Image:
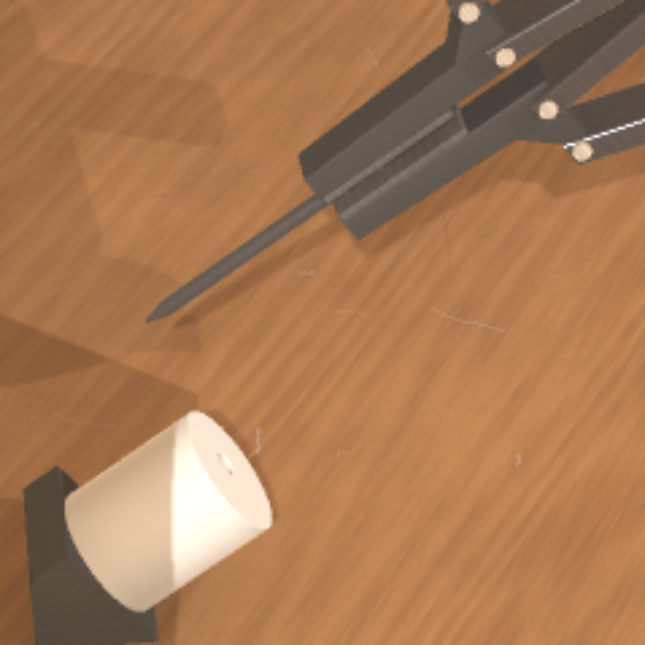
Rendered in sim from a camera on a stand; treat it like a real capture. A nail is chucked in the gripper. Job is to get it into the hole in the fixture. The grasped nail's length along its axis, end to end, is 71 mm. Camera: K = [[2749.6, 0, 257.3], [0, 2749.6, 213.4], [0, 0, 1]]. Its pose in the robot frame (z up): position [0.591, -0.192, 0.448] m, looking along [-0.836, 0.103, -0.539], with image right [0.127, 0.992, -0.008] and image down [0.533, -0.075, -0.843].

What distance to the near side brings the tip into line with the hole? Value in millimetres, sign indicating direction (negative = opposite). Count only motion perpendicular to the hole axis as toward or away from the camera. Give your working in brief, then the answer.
Tip at (145,322), hole at (225,463)
Gap along the axis ≈ 1.3 mm
Pushed straight in, it lands at (141,325)
Its miss has a component of 7.7 px to the far side
Scale that way ≈ 1.2 px/mm
Offset = 7.7 / 1.2 = 6.4 mm
Answer: 6.4
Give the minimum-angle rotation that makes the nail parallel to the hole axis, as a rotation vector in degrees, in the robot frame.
[0, 0, 0]
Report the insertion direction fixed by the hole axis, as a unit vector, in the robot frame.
[0.00, -0.81, -0.59]
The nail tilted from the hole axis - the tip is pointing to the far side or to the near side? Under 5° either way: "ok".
ok
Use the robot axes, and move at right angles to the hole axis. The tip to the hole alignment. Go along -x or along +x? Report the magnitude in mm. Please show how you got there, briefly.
Move toward the bottom of the picture ≈ 39.5 mm, along [0.54, 0.50, -0.68]
Move to the far side ≈ -6.4 mm, along [-0.84, 0.32, -0.44]
x: 39.5 × 0.54 + -6.4 × -0.84 = 26.7 mm
Answer: 26.7 mm +x
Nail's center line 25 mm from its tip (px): (226,266)
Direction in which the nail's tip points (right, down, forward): [-0.80, 0.56, 0.23]
